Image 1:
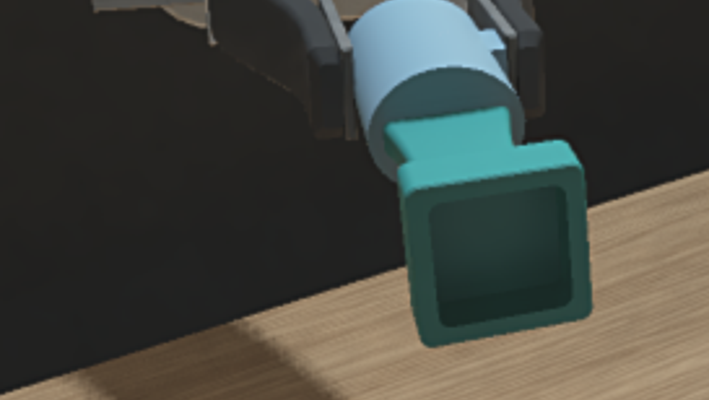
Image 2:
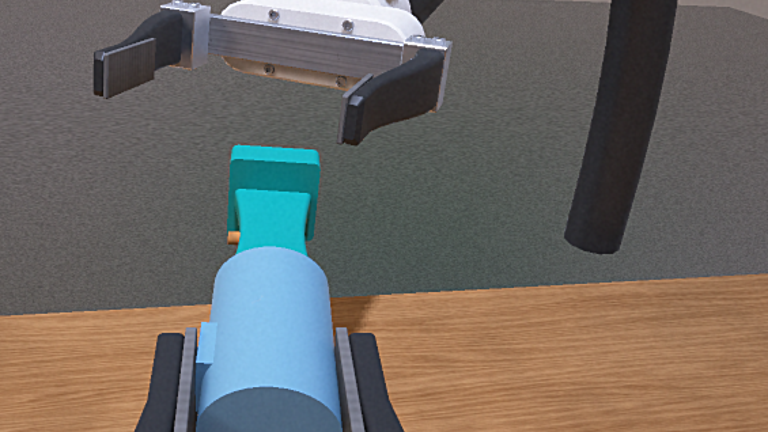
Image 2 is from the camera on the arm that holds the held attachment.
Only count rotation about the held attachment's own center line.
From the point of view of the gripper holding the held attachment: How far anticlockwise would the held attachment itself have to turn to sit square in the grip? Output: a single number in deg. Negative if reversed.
3
